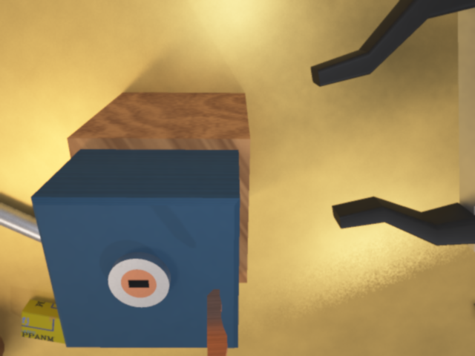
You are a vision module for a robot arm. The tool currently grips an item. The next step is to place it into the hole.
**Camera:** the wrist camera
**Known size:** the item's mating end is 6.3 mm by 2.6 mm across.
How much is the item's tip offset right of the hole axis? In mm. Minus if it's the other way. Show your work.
Tip at [216, 292], hole at [138, 283]
Gap along the axis ≈ 5.6 mm
Pushed straight in, it lands at [217, 281]
Its miss has a component of 76.5 px right
Scale that way ≈ 2.91 px/mm
Offset = 76.5 / 2.91 = 26.3 mm
=> 26.3

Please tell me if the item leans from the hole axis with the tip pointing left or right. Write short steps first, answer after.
Tip at [216, 292]
20 mm back along its center line: [218, 339]
If it were straight, that would be at [213, 339]
The difference has a component of 4.6 px right
At about 3.48 px/mm, that's 4.6 / 3.48 = 1.3 mm
Its back end leans asin(1.3 / 20) = 4° that way, so its tip points left
=> left

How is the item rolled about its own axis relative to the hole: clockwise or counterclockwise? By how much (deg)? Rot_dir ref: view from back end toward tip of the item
0°

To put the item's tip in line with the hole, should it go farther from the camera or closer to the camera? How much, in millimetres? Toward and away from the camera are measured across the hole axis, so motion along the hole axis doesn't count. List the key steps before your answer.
Tip at [216, 292], hole at [138, 283]
Gap along the axis ≈ 5.6 mm
Pushed straight in, it lands at [217, 281]
Its miss has a component of 16.1 px closer to the camera
Scale that way ≈ 2.3 px/mm
Offset = 16.1 / 2.3 = 7.0 mm
=> 7.0 mm farther

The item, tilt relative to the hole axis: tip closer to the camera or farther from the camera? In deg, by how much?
1° farther
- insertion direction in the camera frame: [0.00, -0.42, 0.91]
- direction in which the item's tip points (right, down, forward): [-0.07, -0.41, 0.91]
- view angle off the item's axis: 41°
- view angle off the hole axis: 41°
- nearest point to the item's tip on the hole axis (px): [134, 295]
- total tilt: 4°
